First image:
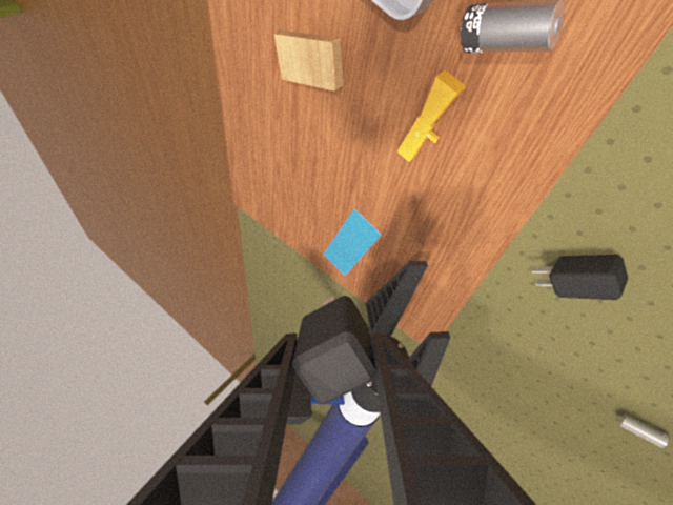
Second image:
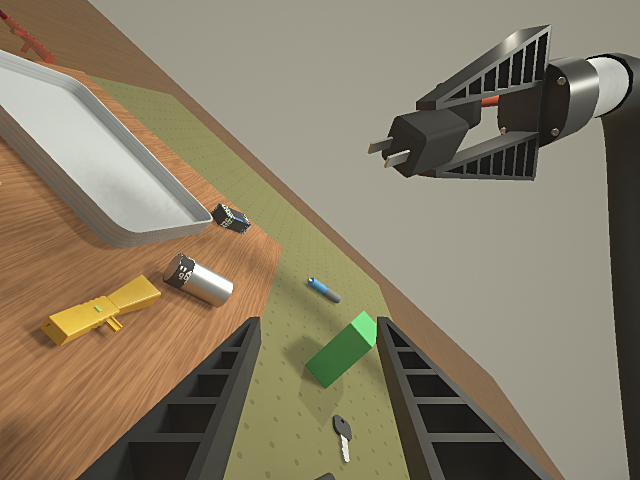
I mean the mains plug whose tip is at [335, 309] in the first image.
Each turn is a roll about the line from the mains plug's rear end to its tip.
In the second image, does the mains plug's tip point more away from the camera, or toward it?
Toward

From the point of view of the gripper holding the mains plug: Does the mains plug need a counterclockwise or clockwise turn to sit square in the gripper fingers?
Clockwise

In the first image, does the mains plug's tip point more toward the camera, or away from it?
Away
